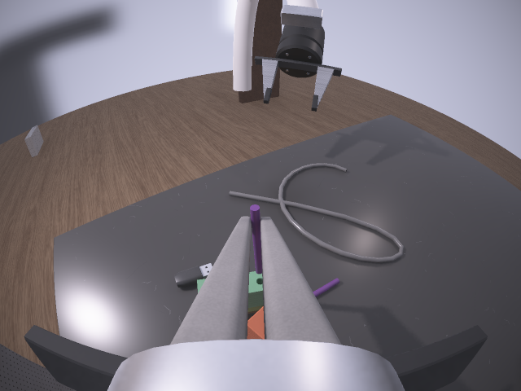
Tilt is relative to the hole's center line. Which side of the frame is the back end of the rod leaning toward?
Left
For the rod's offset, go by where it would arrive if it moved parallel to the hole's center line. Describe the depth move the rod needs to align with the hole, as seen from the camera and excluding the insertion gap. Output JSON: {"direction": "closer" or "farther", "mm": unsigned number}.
{"direction": "closer", "mm": 2.6}
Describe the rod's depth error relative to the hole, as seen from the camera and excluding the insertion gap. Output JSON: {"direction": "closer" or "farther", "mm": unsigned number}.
{"direction": "farther", "mm": 2.6}
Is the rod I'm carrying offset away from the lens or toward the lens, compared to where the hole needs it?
It's offset away from the lens.
